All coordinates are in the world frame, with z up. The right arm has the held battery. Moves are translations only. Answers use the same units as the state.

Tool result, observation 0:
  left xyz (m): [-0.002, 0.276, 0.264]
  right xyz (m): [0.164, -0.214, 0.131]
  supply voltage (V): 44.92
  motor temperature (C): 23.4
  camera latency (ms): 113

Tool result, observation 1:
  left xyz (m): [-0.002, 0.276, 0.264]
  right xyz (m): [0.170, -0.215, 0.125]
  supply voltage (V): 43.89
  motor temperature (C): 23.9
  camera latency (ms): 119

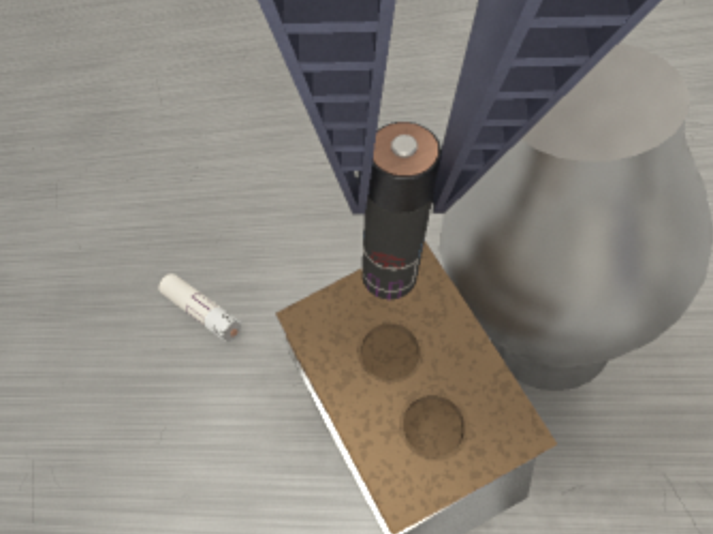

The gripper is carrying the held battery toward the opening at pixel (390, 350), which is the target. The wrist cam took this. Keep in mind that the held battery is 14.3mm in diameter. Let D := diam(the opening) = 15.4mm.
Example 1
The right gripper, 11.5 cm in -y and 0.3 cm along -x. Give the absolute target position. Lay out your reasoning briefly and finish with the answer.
Now at [0.170, -0.215, 0.125]
Move by [-0.003, -0.115, 0.000]
x: 0.170 - 0.003 = 0.167
y: -0.215 - 0.115 = -0.330
z: 0.125 + 0.000 = 0.125
Final answer: [0.167, -0.330, 0.125]
